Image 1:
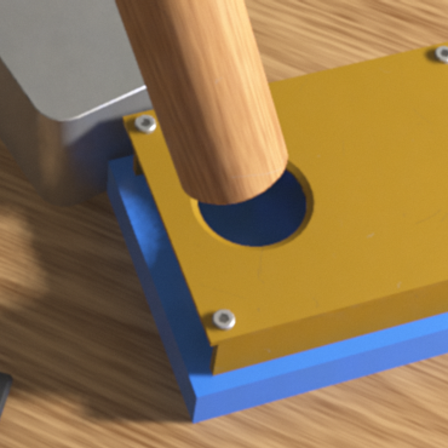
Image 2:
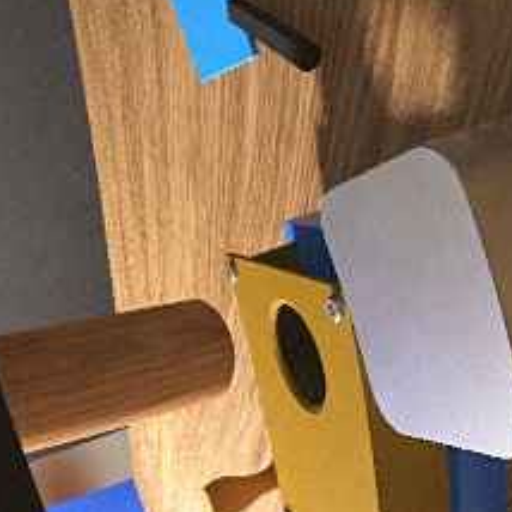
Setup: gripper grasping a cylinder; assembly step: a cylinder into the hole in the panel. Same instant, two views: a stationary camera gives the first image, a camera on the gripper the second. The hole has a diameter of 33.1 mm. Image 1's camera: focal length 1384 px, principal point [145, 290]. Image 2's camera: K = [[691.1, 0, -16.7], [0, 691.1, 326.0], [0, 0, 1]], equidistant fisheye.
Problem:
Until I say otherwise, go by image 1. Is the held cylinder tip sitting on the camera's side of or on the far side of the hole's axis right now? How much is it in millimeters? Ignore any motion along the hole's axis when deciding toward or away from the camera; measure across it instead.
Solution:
Camera's side, 10.6 mm
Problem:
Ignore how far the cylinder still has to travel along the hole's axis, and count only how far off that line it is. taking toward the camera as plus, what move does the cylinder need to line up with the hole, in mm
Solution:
-10.6 mm
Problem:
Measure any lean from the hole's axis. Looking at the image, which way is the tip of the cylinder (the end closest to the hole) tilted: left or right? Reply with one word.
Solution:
right
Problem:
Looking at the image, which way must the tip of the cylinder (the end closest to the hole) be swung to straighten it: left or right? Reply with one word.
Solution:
left
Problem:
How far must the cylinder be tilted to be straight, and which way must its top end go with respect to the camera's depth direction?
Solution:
13 degrees, top end toward the camera
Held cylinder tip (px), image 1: [234, 172]
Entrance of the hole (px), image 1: [252, 198]
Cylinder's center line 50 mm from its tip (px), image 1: [186, 23]
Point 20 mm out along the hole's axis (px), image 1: [259, 158]
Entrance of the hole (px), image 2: [296, 357]
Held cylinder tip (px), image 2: [205, 349]
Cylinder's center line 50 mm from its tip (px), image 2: [60, 383]
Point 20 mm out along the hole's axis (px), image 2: [238, 379]
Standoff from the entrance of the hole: 26.0 mm
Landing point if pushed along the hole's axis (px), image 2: [280, 320]
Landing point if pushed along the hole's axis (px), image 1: [226, 223]
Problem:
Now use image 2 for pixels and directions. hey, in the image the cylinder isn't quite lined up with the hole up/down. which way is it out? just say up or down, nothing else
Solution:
up
